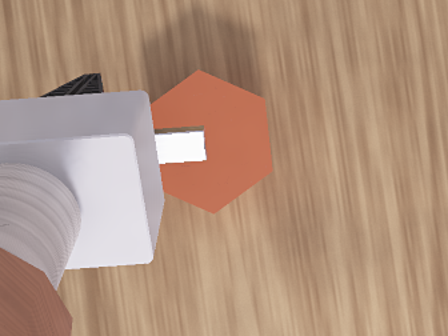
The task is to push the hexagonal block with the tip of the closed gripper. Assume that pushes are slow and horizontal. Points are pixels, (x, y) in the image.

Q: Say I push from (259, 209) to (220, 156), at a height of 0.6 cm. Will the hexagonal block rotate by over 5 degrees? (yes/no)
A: no
